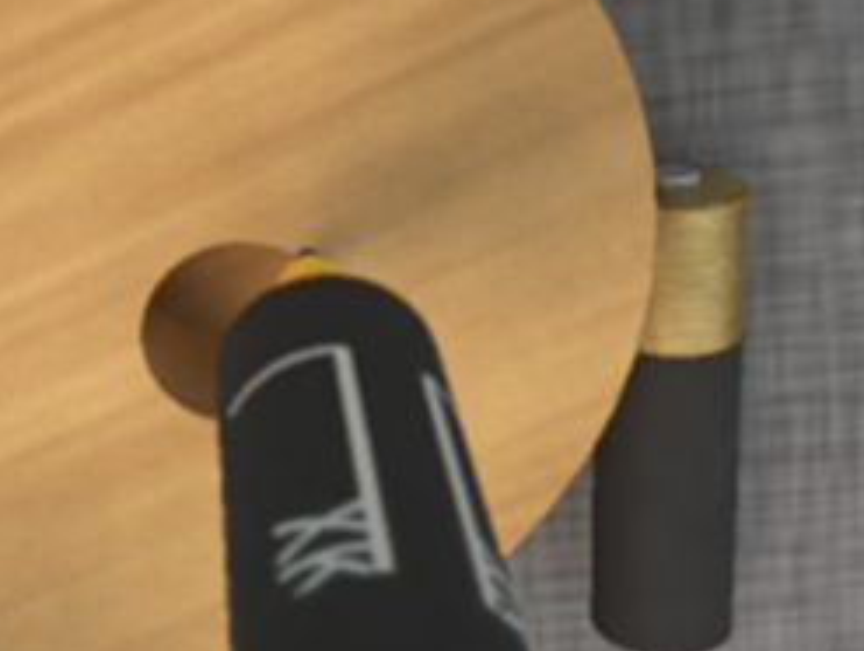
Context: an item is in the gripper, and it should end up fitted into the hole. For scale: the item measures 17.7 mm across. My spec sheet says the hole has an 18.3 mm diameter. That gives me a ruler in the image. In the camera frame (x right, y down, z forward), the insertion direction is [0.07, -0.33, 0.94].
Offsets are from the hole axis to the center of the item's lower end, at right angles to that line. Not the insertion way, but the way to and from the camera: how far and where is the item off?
6 mm too close to the camera

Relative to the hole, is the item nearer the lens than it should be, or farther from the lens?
Nearer

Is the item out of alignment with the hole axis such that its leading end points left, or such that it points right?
Right

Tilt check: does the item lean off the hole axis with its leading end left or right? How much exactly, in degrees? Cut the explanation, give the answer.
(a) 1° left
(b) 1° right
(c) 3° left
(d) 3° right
d

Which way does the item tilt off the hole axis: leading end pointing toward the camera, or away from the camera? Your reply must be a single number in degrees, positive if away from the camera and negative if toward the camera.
3

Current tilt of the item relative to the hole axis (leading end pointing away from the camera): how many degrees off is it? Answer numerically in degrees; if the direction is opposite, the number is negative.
3

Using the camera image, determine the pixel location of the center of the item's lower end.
(306, 257)

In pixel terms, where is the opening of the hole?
(239, 333)

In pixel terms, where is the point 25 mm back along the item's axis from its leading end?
(324, 359)

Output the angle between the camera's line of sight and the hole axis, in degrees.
24

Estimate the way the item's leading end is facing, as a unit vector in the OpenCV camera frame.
[0.13, -0.29, 0.95]

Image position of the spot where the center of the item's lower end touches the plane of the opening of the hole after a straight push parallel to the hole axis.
(306, 256)

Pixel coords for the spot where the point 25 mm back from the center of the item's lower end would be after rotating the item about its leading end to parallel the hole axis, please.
(343, 371)
